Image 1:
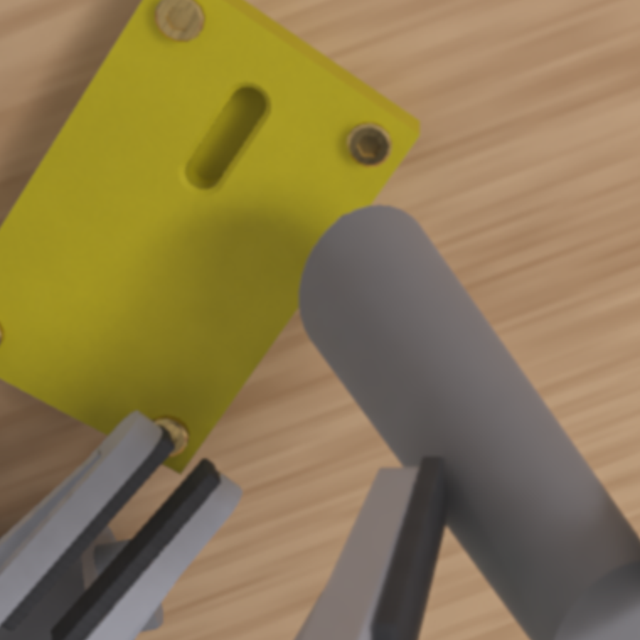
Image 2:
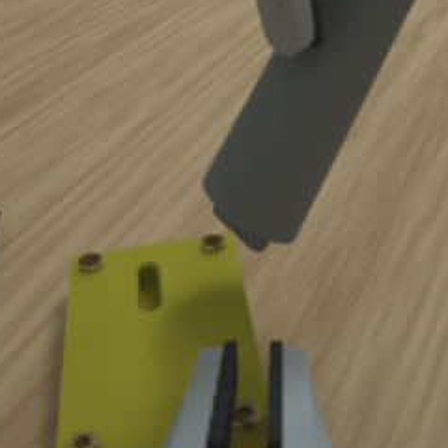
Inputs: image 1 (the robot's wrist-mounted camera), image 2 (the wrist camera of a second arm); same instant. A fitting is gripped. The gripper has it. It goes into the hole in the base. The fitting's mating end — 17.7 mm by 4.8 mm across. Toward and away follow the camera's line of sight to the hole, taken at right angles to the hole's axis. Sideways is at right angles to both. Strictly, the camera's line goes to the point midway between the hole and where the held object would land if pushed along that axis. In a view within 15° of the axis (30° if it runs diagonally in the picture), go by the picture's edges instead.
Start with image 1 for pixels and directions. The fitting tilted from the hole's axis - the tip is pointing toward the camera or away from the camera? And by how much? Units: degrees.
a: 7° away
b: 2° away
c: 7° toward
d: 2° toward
c
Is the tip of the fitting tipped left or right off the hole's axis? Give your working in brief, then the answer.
Tip at (349, 261)
50 mm back along its center line: (511, 486)
If it were straight, that would be at (323, 409)
The difference has a component of 215.0 px right
At about 8.71 px/mm, that's 215.0 / 8.71 = 24.7 mm
Its rear end leans asin(24.7 / 50) = 30° that way, so its tip points left
=> left
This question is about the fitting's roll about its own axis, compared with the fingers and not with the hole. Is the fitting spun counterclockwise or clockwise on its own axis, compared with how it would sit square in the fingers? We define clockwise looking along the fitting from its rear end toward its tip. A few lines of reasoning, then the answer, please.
Across its tip, its midline runs from (334, 264) to (363, 257)
Square in the fingers, that would run from (334, 266) to (363, 256)
So it's rolled about 7° clockwise
=> clockwise
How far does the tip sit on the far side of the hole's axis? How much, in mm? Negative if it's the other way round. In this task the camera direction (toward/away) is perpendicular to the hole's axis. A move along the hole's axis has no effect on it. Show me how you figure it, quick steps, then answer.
Image 1: tip at (349, 261), hole at (224, 139)
Image 2: tip at (237, 230), hole at (148, 285)
Let g be the gap along the axis, d the offset away from image 1's camera, and s the offset to the right in image 1
s ≈ 22.7 mm
In image 1 it looks 5.0 mm out along the axis: 0.27 g + 0.94 d - 0.21 s = 5.0
In image 2 it looks 8.3 mm out along the axis: 0.78 g - 0.62 d + 0.07 s = 8.3
Solving: g = 13.7 mm, d = 6.4 mm
=> 6.4
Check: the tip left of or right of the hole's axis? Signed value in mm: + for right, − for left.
22.7
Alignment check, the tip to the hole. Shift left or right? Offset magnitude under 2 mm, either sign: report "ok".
left
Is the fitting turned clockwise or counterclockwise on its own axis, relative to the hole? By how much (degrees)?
counterclockwise, 37°
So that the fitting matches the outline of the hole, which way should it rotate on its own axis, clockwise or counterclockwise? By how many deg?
clockwise, 37°
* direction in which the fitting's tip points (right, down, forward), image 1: [-0.52, -0.57, 0.63]
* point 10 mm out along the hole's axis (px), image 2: (140, 254)
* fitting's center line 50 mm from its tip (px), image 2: (337, 40)
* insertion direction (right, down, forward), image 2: [0.05, 0.78, 0.62]
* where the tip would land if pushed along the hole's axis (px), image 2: (242, 274)
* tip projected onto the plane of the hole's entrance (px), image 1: (354, 233)
